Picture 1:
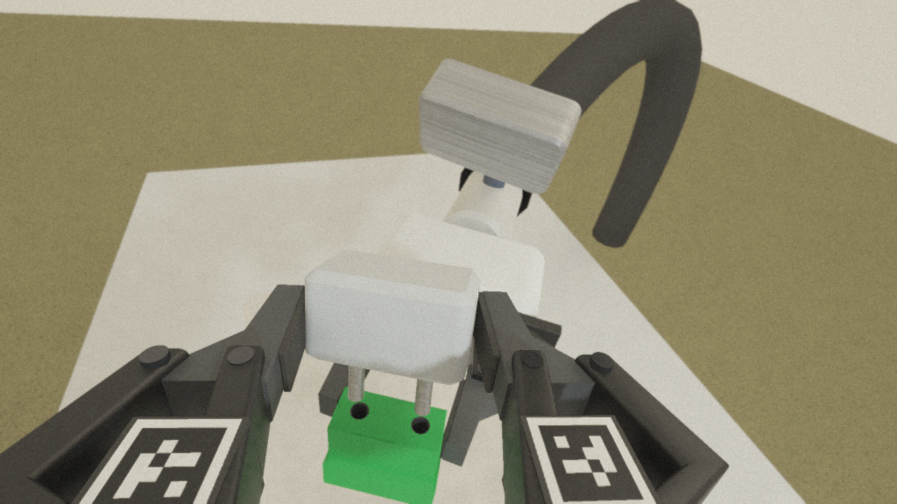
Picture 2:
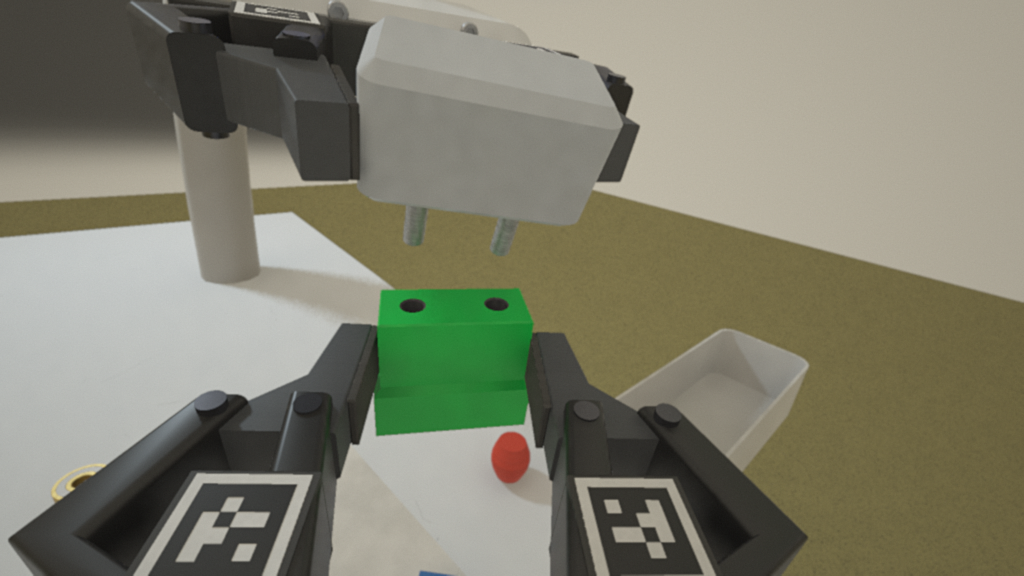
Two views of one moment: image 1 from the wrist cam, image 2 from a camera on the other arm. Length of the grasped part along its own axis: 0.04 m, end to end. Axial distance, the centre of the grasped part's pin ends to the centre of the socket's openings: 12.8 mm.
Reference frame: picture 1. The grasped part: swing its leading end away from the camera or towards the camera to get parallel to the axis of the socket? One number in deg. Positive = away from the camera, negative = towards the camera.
18
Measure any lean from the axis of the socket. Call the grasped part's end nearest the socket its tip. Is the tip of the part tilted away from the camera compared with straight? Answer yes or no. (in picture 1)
no
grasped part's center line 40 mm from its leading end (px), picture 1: x=397, y=268
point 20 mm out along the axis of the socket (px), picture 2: x=460, y=223
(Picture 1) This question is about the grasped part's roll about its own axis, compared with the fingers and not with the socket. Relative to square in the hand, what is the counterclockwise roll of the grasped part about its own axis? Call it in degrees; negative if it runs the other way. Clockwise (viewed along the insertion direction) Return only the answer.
-16
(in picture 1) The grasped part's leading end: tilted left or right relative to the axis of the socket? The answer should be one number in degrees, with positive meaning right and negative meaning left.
2
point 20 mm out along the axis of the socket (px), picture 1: x=394, y=376
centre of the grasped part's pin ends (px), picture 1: x=388, y=404
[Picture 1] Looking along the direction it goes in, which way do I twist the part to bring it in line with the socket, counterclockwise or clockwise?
Twist it 3° counterclockwise.
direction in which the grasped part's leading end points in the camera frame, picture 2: [-0.24, 0.66, 0.71]
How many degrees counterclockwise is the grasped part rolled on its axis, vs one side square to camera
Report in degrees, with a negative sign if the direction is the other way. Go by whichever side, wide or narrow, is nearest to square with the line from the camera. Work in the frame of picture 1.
-15
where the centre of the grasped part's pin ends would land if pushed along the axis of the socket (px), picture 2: x=454, y=295
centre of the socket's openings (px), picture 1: x=389, y=417
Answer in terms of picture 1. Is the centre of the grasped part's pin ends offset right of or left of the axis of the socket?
left
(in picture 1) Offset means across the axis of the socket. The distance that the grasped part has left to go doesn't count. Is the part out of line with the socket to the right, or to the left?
left
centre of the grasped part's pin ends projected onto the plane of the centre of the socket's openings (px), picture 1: x=385, y=430
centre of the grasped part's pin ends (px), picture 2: x=457, y=246
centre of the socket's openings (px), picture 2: x=455, y=304
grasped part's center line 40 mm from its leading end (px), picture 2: x=498, y=60
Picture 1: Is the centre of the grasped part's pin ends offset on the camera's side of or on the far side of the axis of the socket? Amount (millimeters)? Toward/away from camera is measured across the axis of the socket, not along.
camera's side, 4.0 mm
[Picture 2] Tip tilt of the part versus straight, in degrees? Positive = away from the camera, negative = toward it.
+17°
